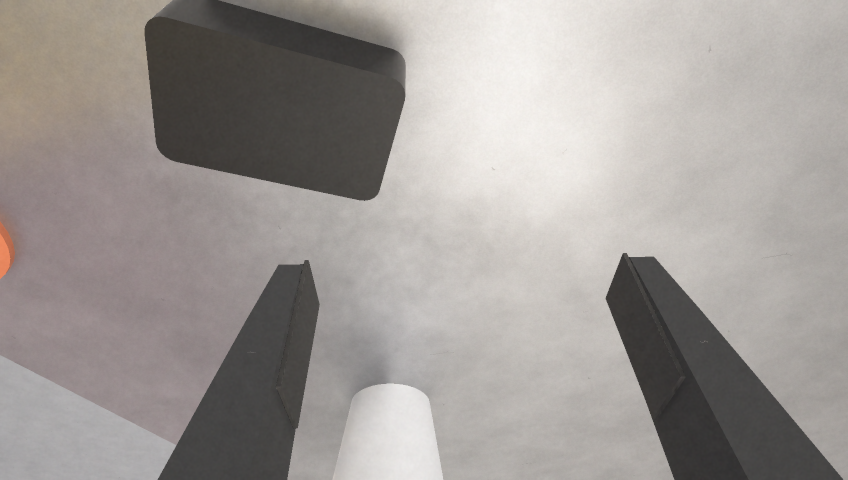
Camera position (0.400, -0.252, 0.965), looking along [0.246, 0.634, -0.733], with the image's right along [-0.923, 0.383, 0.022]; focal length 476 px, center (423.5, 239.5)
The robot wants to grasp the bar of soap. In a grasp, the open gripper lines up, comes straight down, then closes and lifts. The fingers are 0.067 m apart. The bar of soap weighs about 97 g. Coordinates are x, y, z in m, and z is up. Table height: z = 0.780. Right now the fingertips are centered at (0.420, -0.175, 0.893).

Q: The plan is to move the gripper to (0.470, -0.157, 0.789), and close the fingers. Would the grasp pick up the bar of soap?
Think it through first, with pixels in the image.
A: Open fingertips: (270, 161) and (425, 158)
Their height above the table: 0.009 m
Way in: a finger hits the bar of soap at (261, 178).
Answer: No

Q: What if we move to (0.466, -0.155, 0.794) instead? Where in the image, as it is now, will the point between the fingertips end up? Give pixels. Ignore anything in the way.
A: (358, 167)

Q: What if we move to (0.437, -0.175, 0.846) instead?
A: (397, 182)

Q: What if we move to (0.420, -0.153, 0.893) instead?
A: (492, 332)

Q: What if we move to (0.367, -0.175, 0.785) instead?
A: (576, 19)
